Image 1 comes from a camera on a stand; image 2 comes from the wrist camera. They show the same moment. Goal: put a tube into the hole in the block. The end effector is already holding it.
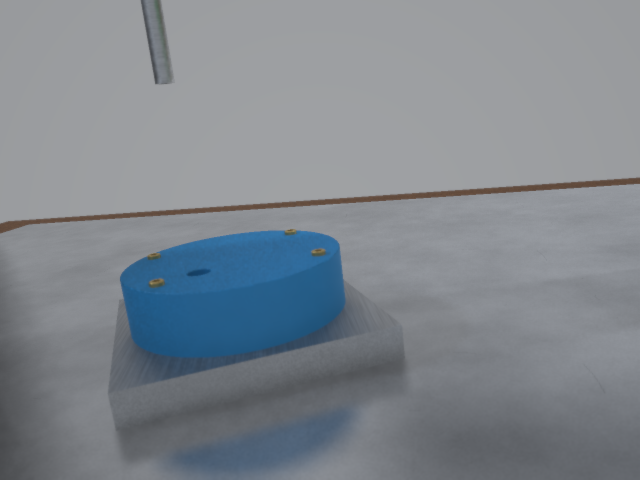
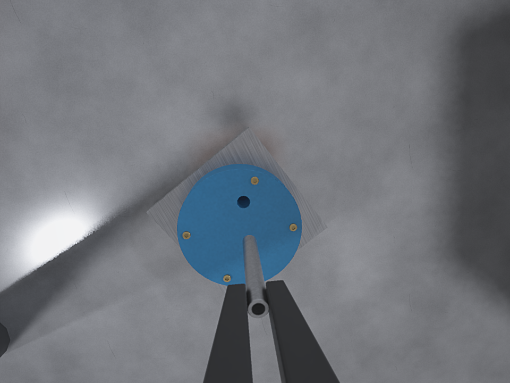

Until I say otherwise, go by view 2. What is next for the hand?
It's lined up and straight, so push it straight in.
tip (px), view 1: (165, 83)
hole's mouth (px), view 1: (198, 272)
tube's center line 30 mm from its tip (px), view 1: (151, 5)
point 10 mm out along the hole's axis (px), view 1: (194, 250)
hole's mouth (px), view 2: (243, 202)
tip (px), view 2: (249, 241)
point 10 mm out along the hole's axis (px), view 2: (244, 205)
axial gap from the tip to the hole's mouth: 80.6 mm
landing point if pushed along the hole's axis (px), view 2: (244, 201)
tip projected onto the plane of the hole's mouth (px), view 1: (197, 272)
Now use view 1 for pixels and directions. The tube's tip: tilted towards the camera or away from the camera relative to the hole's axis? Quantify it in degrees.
0°
